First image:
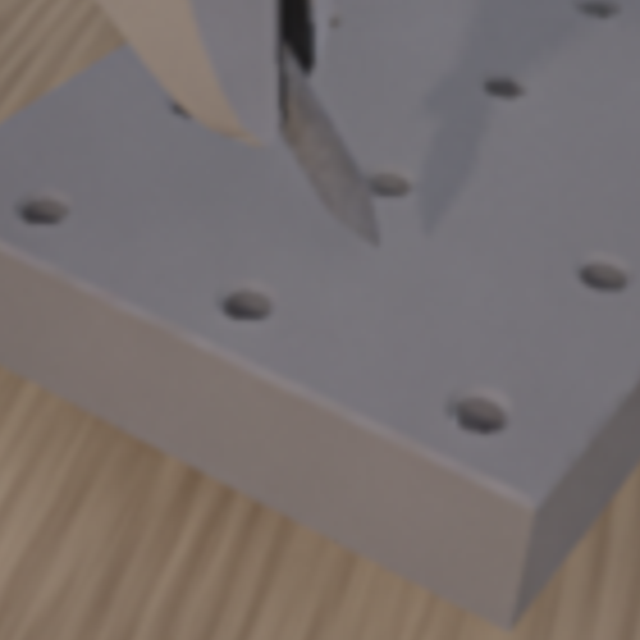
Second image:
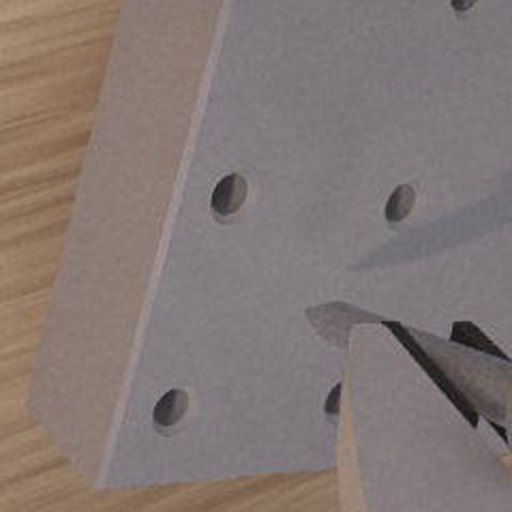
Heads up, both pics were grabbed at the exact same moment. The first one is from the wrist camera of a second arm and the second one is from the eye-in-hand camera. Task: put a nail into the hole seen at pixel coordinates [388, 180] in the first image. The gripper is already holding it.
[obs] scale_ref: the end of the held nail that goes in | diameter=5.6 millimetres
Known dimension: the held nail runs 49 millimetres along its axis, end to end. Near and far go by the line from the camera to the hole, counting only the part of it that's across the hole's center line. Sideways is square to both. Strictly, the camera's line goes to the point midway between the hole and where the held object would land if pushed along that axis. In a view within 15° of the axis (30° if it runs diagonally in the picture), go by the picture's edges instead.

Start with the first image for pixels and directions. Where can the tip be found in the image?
(376, 245)
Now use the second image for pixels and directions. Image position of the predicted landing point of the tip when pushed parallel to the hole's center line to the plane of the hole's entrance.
(261, 280)
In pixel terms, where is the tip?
(306, 311)
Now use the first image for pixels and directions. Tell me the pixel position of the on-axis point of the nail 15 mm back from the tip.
(324, 157)
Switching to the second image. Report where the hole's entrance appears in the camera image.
(405, 205)
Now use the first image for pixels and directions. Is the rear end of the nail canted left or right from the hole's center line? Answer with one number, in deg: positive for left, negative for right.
25.8
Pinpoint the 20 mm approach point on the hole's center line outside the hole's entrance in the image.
(400, 47)
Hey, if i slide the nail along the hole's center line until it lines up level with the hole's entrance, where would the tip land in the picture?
(371, 302)
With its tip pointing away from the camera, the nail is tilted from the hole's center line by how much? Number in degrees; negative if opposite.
12.1
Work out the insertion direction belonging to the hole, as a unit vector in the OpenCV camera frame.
[-0.02, 0.73, 0.68]
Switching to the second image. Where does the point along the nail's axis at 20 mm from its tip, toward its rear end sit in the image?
(390, 346)
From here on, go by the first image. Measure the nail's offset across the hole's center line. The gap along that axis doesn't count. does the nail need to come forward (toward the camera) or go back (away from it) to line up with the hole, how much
back, 26 mm
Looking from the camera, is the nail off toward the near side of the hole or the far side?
Near side
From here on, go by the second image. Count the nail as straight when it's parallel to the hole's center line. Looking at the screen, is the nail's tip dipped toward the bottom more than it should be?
Yes
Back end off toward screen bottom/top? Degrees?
Toward screen top, 8.0°
